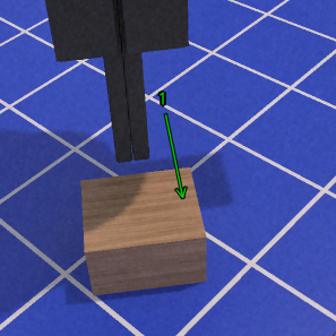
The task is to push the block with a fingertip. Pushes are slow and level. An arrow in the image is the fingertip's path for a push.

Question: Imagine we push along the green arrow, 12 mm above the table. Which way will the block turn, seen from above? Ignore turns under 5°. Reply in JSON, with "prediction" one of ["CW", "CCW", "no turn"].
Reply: {"prediction": "CW"}
